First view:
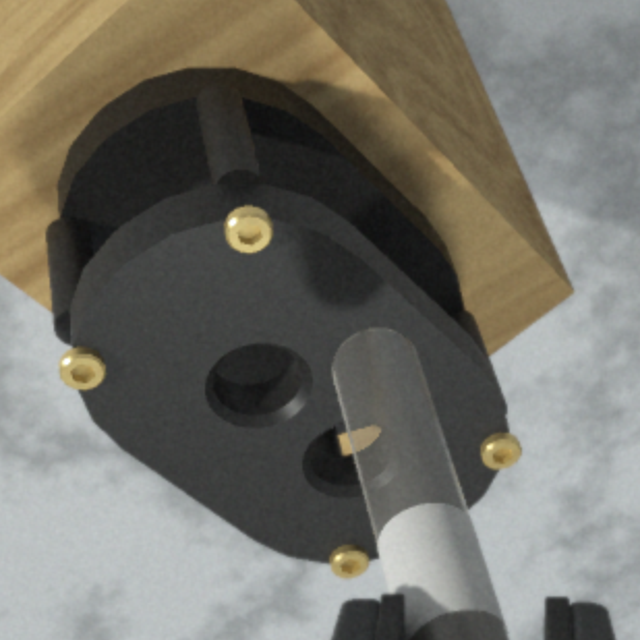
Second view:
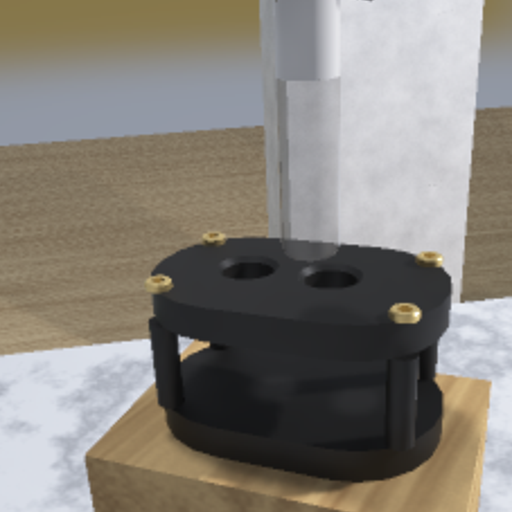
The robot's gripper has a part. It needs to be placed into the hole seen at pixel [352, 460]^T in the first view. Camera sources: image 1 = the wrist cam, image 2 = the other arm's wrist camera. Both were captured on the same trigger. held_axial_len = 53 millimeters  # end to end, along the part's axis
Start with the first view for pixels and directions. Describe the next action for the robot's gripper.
Move the part 5.0 mm left and 21.7 mm to the far side. Then push it straight in.
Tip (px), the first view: (373, 359)
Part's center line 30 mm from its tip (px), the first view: (434, 568)
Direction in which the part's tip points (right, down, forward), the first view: [-0.22, -0.71, 0.66]
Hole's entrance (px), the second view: (247, 267)
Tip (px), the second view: (310, 251)
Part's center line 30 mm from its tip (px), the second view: (307, 47)
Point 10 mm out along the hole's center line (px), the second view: (244, 215)
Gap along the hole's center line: 10.2 mm
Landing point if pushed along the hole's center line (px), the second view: (311, 310)
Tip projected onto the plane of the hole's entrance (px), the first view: (355, 299)
